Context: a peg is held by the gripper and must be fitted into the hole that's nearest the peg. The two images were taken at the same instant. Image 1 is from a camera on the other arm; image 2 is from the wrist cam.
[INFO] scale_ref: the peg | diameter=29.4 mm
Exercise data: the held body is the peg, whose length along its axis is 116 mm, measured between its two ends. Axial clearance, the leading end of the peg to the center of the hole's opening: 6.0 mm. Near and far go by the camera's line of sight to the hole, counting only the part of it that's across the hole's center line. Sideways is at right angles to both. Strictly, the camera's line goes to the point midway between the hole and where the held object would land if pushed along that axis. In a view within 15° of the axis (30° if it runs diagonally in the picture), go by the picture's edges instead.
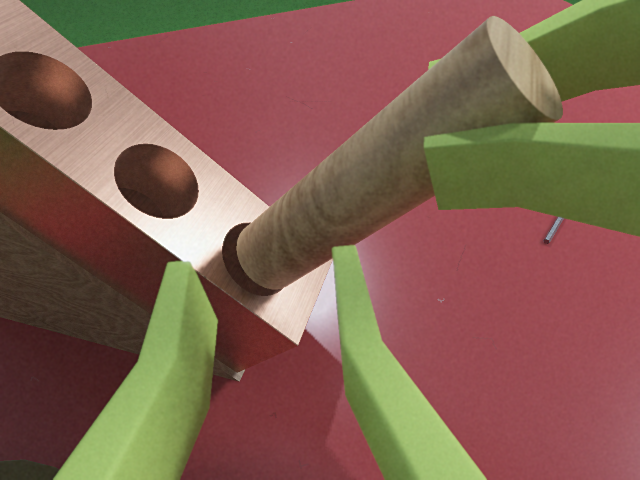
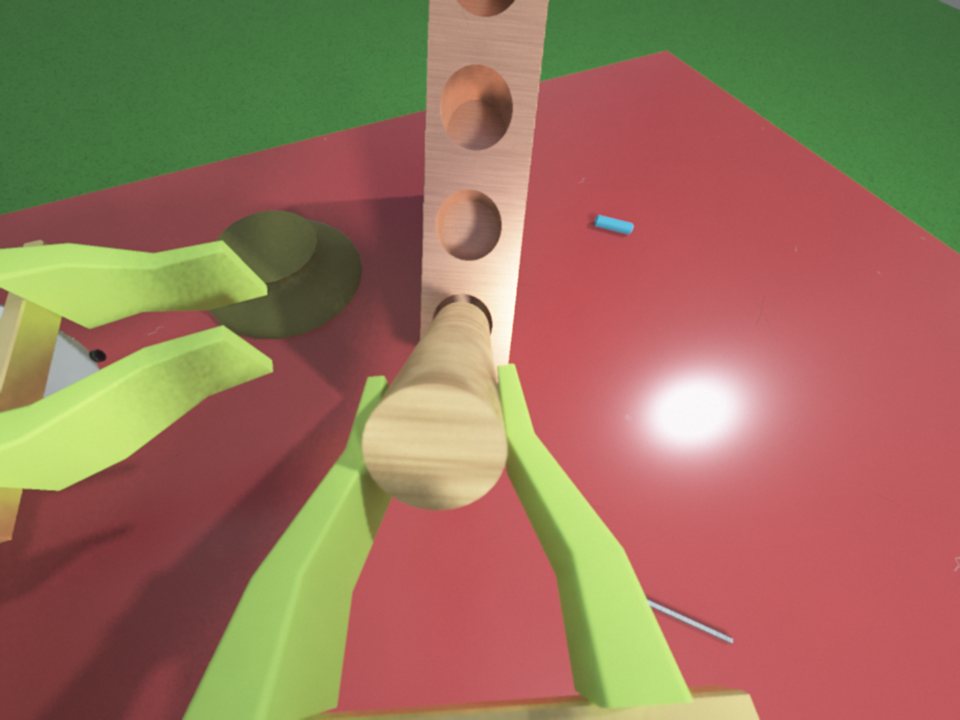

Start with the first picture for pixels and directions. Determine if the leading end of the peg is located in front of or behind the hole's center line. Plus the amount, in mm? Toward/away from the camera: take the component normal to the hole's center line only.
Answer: 0 mm
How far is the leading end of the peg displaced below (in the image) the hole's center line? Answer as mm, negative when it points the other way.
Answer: 2
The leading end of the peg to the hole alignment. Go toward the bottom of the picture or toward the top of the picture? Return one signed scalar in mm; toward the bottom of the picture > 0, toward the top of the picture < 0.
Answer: -2
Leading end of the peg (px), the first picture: [268, 255]
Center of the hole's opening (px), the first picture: [258, 258]
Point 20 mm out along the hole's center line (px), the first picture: [284, 238]
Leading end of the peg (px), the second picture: [461, 330]
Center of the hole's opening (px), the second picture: [462, 324]
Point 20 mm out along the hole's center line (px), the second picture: [460, 332]
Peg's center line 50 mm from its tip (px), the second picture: [455, 357]
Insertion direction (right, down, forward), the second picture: [-0.01, -0.30, 0.95]
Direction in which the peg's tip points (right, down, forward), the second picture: [-0.01, -0.30, 0.95]
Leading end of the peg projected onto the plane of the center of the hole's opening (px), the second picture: [461, 327]
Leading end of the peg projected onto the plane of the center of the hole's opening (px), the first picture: [261, 261]
